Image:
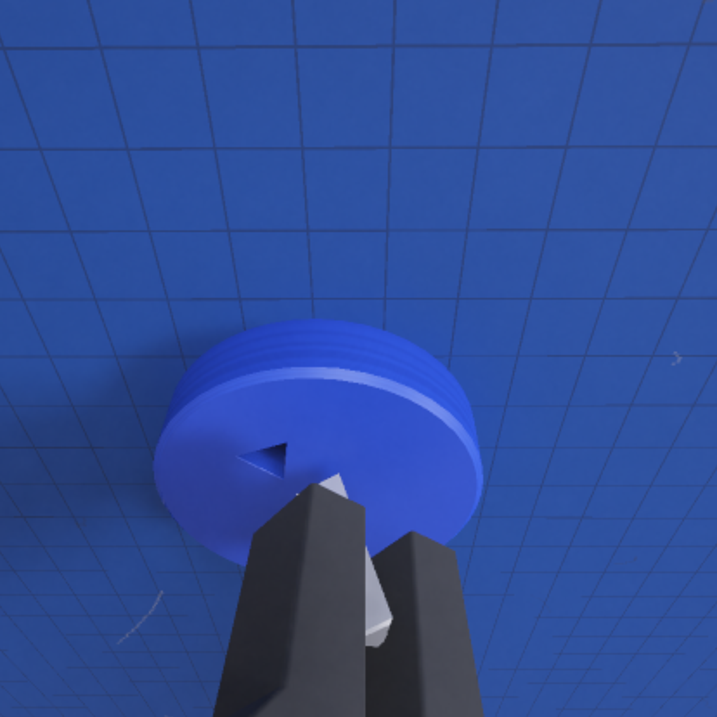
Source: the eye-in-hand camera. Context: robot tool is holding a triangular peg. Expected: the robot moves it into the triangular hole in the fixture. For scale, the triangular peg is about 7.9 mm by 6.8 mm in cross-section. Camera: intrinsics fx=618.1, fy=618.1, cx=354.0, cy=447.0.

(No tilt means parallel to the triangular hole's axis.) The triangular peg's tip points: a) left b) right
a
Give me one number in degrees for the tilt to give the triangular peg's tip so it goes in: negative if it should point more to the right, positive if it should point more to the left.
-17°
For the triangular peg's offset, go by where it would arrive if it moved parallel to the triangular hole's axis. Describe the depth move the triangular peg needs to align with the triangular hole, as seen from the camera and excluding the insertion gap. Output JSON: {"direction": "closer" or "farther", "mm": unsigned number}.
{"direction": "closer", "mm": 3.5}
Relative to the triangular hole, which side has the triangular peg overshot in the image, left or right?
Right
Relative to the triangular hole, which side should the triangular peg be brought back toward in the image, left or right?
Left
